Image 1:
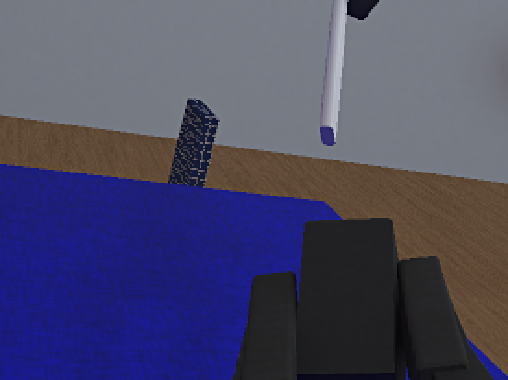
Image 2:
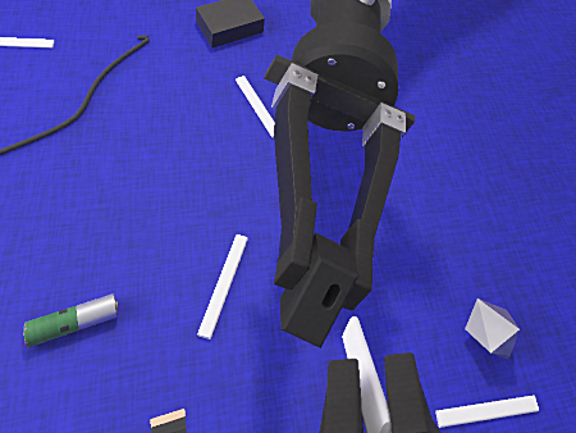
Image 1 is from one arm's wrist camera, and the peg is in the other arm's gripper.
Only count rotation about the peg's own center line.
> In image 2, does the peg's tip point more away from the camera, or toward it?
Away
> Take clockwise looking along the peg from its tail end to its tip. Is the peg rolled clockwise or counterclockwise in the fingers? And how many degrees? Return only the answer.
Clockwise, 32°
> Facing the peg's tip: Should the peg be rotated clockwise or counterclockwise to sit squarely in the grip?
Clockwise
